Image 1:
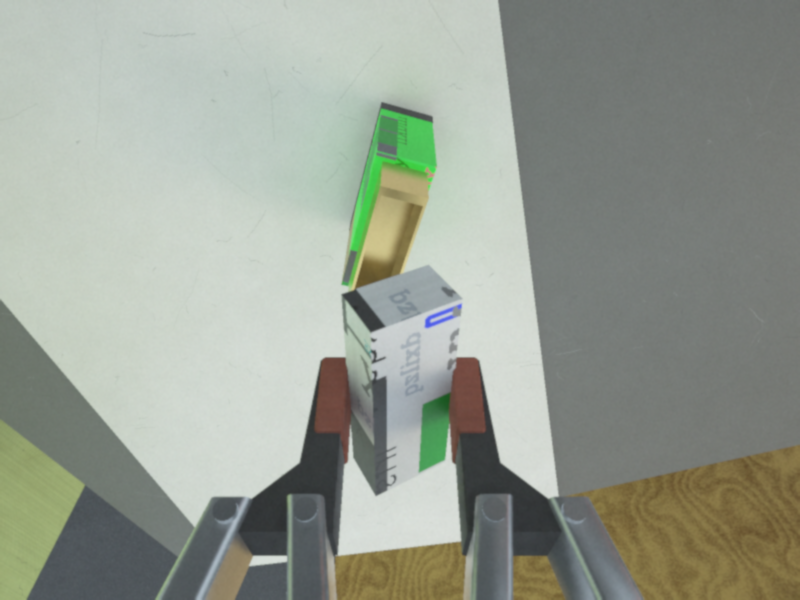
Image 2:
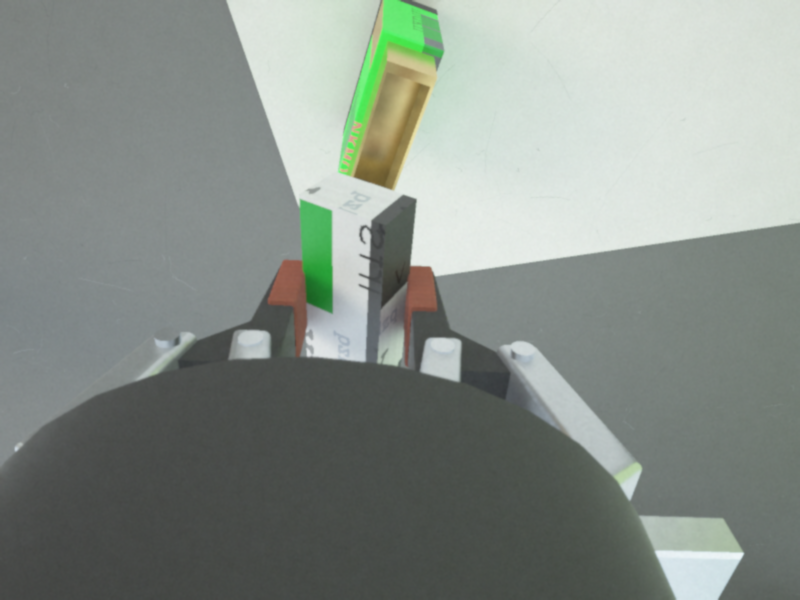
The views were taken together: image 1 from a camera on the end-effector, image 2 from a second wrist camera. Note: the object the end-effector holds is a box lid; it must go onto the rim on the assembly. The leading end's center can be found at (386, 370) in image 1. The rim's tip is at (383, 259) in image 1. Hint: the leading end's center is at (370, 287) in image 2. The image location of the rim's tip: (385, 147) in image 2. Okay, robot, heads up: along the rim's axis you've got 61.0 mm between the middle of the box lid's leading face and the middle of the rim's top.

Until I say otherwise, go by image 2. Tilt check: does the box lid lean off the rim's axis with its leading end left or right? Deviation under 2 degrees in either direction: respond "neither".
Right
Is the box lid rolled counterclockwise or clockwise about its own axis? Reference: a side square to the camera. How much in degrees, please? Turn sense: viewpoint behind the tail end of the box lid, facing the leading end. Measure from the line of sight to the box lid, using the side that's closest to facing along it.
Counterclockwise, 32.9 degrees
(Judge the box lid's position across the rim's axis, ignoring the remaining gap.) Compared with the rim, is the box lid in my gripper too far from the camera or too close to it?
It's too far from the camera.
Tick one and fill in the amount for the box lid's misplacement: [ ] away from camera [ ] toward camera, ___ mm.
Away from camera, 8.1 mm
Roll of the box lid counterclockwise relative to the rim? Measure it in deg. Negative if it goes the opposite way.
15.5
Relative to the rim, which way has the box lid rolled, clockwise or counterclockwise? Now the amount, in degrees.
Counterclockwise, 15.5 degrees
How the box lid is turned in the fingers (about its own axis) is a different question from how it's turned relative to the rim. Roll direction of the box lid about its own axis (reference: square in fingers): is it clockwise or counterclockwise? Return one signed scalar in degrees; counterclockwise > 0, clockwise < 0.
-0.7
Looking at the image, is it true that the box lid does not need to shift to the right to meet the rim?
No
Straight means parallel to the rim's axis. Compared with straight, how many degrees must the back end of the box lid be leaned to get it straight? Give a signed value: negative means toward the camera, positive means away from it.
+2.9°
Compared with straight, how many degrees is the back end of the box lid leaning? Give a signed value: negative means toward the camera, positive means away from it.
-2.9°
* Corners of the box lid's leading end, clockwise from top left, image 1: (340, 293), (428, 263), (419, 426), (352, 456)
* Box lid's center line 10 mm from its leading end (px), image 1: (406, 398)
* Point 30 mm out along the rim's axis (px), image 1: (380, 315)
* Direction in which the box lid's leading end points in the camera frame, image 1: [-0.49, -0.57, 0.66]
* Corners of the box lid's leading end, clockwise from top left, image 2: (335, 171), (417, 198), (399, 383), (336, 353)
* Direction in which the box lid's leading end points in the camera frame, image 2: [0.49, -0.52, 0.70]
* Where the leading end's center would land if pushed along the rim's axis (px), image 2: (376, 169)
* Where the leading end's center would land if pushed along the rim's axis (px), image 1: (391, 238)
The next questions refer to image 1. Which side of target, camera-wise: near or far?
Near.
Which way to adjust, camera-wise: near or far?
Far.
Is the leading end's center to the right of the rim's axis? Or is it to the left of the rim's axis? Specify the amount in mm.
Right, 2.2 mm
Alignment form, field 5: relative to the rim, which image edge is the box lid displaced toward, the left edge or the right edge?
Right edge
